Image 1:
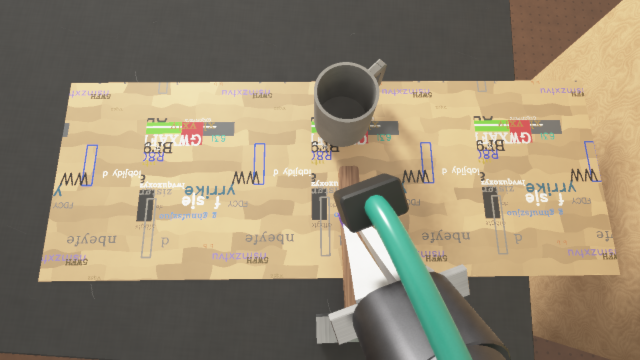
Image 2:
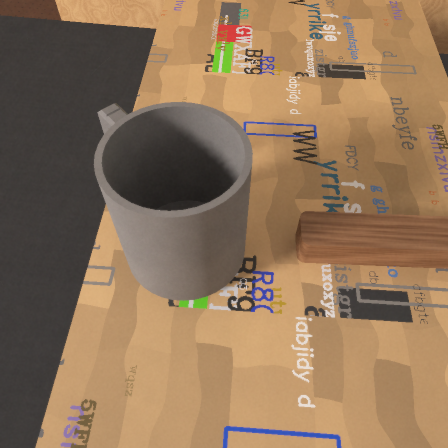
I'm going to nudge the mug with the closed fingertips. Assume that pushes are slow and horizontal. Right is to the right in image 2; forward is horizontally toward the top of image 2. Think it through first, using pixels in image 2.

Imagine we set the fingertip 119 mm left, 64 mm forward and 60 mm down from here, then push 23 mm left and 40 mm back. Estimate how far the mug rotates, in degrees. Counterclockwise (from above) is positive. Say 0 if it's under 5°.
Center of mass: [174, 206]
Path: [217, 140] to [175, 192]
Looking along the push, its line passes 1 mm right of the center of mass.
That leaves almost no lever to turn it.
Answer: 0
